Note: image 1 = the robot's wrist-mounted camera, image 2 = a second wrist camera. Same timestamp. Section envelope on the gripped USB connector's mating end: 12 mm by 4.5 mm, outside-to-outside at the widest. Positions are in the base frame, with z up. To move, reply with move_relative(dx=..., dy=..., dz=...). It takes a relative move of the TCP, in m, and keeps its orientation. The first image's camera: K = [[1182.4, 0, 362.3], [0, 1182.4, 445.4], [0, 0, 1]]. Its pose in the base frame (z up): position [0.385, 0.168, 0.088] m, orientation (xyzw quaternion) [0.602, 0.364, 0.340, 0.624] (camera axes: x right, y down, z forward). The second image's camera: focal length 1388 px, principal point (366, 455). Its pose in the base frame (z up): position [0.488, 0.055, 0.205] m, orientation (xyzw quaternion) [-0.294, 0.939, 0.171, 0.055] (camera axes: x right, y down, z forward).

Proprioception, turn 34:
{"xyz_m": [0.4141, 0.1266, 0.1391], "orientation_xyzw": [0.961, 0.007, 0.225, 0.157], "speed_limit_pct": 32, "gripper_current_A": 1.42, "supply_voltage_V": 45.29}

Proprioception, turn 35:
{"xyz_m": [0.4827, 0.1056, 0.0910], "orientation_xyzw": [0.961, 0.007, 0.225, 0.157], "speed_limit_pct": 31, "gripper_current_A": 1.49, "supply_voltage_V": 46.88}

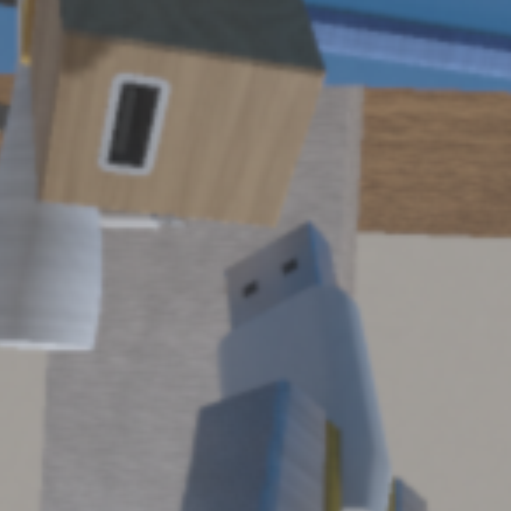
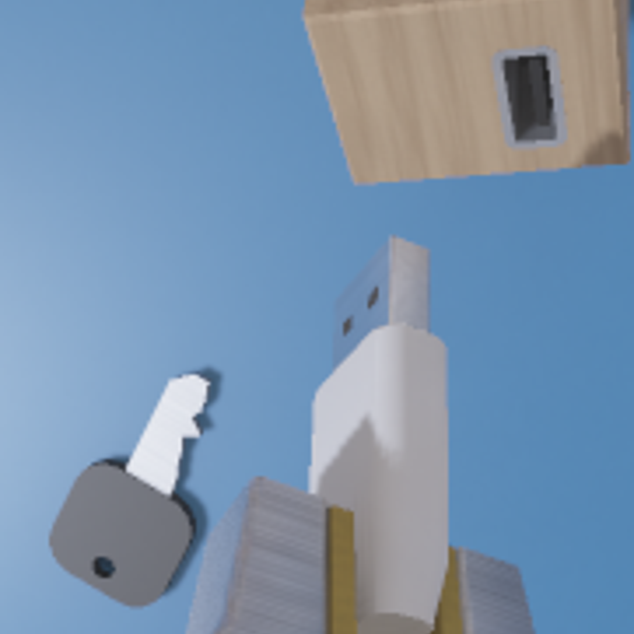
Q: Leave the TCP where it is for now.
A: move_relative(dx=0.0000, dy=0.0000, dz=0.0000)
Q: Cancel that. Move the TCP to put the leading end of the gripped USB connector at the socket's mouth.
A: move_relative(dx=-0.0019, dy=-0.0209, dz=-0.0164)
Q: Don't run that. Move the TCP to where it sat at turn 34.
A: move_relative(dx=-0.0686, dy=0.0210, dz=0.0481)
